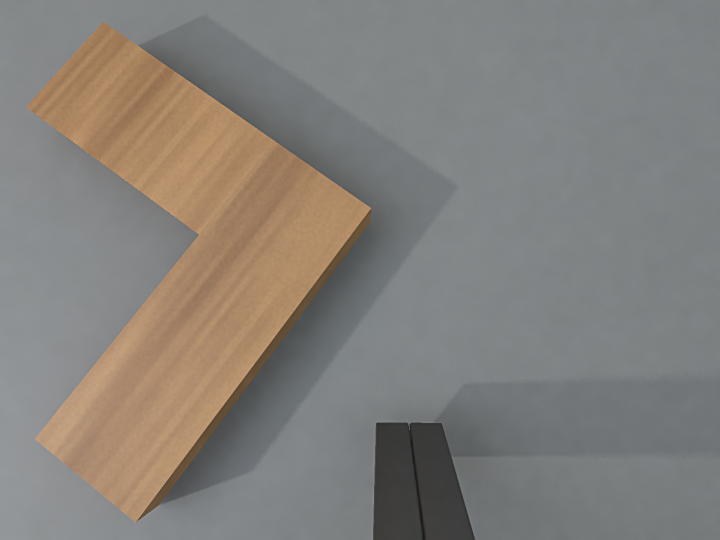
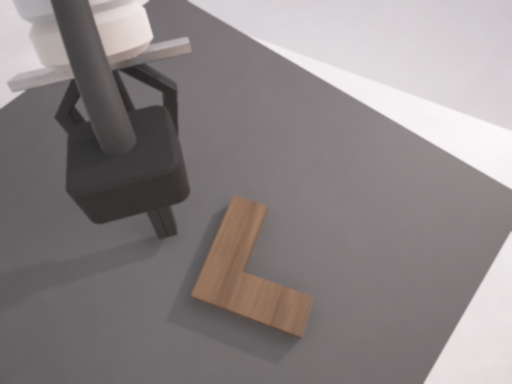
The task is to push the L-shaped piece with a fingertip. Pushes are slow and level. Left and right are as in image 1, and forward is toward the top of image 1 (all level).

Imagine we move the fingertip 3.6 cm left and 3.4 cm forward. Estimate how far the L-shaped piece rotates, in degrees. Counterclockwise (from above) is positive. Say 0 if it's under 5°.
0

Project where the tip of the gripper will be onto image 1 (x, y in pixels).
(242, 289)
